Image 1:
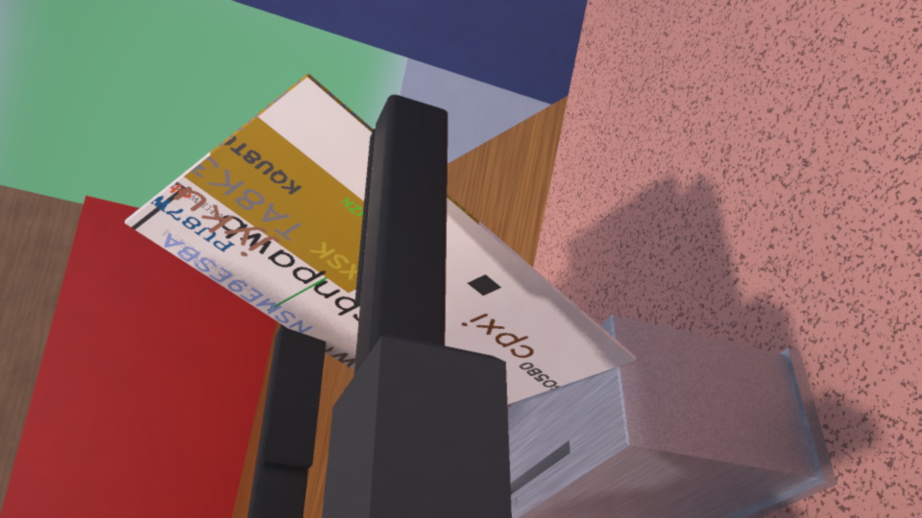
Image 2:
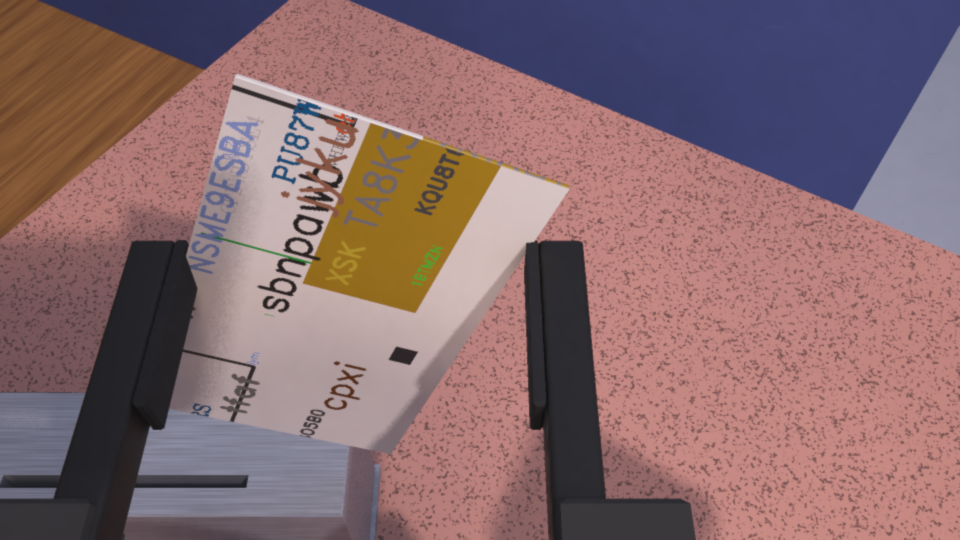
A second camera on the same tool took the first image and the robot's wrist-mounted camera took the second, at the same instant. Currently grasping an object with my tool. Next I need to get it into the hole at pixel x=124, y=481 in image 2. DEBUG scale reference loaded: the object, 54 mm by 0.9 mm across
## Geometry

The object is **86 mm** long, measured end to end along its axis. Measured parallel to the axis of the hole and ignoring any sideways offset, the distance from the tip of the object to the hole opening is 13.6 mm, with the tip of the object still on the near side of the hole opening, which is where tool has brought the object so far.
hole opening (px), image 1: [515, 485]
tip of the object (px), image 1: [530, 395]
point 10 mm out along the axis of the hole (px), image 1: [479, 480]
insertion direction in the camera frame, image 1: [0.92, 0.23, 0.32]
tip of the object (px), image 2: [274, 429]
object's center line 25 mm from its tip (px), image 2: [305, 363]
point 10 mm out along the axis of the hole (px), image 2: [108, 464]
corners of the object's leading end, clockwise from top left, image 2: [153, 402], [385, 450], [384, 453], [152, 406]
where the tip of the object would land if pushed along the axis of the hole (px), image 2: [286, 453]
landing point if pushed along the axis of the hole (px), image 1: [584, 405]
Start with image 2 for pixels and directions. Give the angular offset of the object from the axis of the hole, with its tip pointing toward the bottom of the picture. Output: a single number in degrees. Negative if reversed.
9
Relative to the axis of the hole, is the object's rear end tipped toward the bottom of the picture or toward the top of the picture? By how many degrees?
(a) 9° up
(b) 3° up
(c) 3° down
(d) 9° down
a
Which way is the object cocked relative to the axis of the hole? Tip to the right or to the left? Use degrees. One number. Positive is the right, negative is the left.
-24
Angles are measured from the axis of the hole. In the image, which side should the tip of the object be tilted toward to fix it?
Right
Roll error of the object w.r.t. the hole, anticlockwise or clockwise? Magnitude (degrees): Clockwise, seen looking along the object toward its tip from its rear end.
0°
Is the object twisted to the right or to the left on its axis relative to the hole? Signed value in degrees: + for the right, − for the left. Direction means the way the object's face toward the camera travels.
0
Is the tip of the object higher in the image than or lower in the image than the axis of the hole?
higher
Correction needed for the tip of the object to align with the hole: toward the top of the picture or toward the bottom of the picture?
down
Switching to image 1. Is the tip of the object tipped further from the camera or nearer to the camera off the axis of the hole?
further
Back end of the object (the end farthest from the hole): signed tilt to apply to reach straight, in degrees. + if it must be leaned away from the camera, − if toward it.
19°
